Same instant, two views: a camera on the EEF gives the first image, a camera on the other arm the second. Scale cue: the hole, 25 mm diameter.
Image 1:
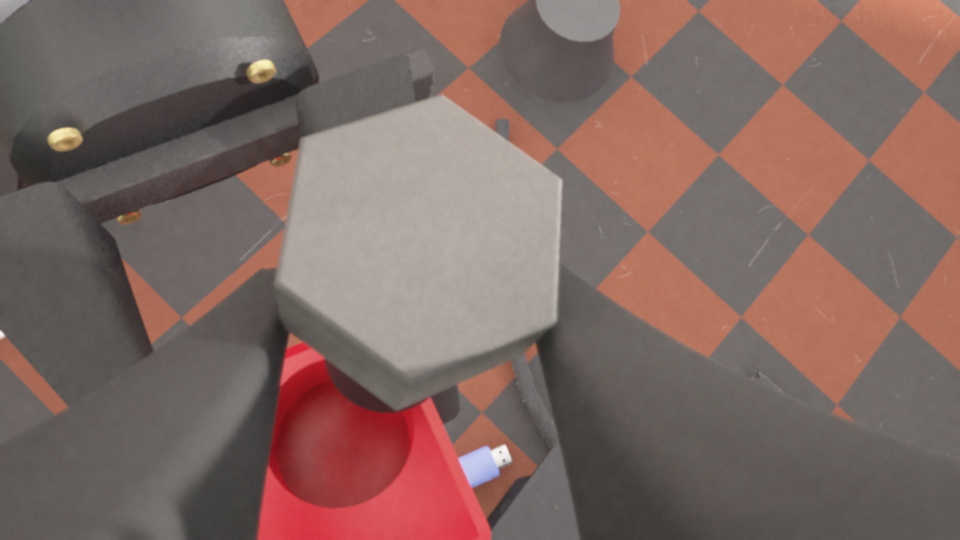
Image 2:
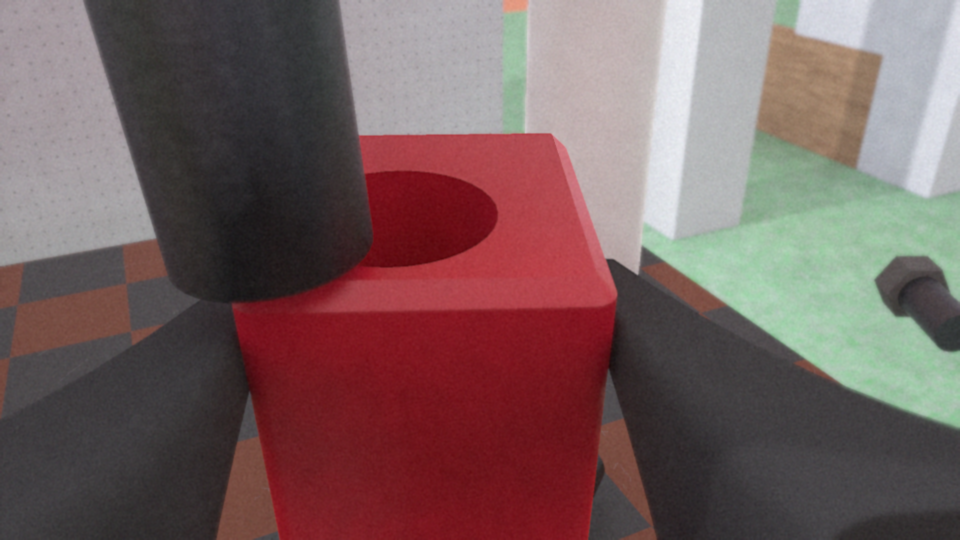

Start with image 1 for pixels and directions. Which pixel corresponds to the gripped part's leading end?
(388, 349)
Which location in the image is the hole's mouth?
(339, 430)
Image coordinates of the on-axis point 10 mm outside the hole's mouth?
(336, 421)
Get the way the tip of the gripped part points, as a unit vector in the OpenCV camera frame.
[-0.19, 0.34, 0.92]
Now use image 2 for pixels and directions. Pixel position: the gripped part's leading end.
(272, 247)
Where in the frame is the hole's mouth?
(395, 213)
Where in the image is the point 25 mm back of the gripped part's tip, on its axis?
(219, 12)
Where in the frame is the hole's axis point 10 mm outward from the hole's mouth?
(390, 135)
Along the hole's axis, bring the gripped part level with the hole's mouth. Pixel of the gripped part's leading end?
(273, 254)
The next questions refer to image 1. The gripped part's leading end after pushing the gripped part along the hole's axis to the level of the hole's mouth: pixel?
(388, 350)
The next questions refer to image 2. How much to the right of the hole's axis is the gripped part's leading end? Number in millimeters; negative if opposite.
-14
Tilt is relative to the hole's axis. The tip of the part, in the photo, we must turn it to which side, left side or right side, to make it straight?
left
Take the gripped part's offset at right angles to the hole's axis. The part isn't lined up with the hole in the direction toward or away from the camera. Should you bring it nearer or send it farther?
Farther
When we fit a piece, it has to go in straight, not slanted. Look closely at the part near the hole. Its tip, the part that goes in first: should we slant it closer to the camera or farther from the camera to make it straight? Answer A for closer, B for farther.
B
